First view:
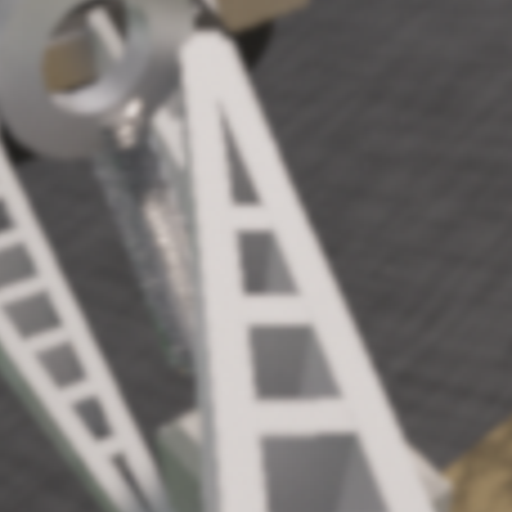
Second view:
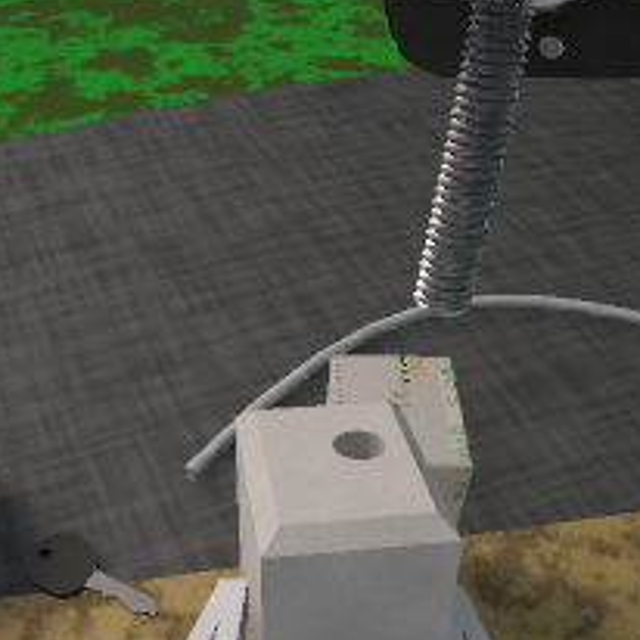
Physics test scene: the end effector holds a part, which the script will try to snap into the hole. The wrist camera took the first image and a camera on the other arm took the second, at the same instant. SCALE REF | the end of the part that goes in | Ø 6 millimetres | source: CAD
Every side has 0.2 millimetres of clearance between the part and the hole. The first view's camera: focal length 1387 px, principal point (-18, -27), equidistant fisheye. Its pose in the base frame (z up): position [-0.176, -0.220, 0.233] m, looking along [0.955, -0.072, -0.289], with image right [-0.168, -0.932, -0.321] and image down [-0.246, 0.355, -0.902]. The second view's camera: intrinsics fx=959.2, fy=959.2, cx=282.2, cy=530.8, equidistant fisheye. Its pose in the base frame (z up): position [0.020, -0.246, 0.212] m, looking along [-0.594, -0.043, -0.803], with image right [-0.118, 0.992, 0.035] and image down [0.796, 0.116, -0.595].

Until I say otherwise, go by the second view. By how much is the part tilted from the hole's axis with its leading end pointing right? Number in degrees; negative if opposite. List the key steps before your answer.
Leading end at (441, 304)
20 mm back along its center line: (481, 119)
If it were straight, that would be at (454, 113)
The difference has a component of 26.4 px right
At about 10.69 px/mm, that's 26.4 / 10.69 = 2.5 mm
Its tail end leans asin(2.5 / 20) = 7° that way, so its leading end points left
So: -7
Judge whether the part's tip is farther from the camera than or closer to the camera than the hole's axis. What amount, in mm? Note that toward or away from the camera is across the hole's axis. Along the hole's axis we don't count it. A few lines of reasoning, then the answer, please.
The second view: leading end at (441, 304), hole at (359, 445)
The first view: leading end at (196, 353), hole at (292, 474)
Let g be the gap along the axis, d the offset away from the second view's camera, and s the offset to the right in the second view
s ≈ 8.0 mm
In the second view it looks 14.9 mm out along the axis: 0.85 g + 0.53 d - 0.02 s = 14.9
In the first view it looks 13.5 mm out along the axis: 0.58 g - 0.77 d - 0.26 s = 13.5
Solving: g = 20.6 mm, d = -4.7 mm
So: Closer, 4.7 mm
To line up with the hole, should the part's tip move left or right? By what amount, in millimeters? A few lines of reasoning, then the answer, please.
Leading end at (441, 304), hole at (359, 445)
Gap along the axis ≈ 20.7 mm
Pushed straight in, it lands at (426, 472)
Its miss has a component of 69.1 px right
Scale that way ≈ 8.66 px/mm
Offset = 69.1 / 8.66 = 8.0 mm
So: Left, 8.0 mm
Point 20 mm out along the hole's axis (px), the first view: (284, 363)
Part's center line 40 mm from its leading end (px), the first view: (90, 56)
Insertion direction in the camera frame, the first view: [0.20, 0.82, 0.53]
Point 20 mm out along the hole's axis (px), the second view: (366, 287)
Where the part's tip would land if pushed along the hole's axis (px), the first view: (212, 467)
